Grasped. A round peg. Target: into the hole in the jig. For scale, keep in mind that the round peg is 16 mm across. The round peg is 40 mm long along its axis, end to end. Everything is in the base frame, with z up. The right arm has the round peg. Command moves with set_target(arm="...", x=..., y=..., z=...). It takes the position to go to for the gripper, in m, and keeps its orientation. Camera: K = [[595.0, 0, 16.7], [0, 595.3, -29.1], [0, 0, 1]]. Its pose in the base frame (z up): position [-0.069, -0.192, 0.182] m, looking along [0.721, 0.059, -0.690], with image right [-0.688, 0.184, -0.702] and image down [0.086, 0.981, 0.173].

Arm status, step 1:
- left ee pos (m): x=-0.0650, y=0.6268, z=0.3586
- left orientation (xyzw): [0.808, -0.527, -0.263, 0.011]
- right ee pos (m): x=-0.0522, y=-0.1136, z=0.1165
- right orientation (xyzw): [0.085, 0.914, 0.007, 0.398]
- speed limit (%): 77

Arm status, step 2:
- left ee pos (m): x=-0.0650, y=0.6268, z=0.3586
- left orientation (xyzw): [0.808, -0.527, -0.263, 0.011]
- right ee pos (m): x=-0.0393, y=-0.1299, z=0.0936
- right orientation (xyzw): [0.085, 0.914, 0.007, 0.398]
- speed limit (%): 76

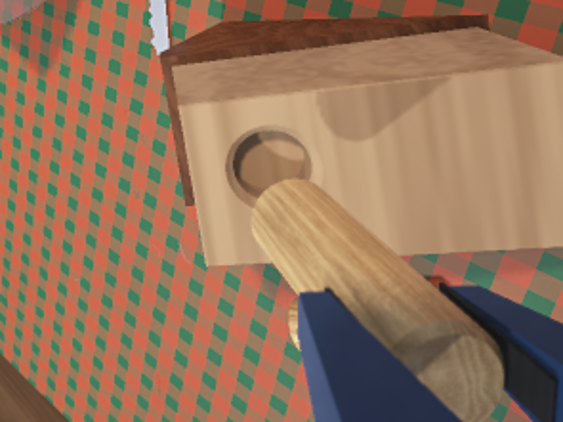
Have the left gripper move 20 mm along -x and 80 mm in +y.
set_target(arm="left", x=-0.0850, y=0.7068, z=0.3586)
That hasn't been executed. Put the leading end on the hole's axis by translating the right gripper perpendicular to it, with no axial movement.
set_target(arm="right", x=-0.0397, y=-0.1323, z=0.0933)
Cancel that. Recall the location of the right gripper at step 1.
x=-0.0522, y=-0.1136, z=0.1165
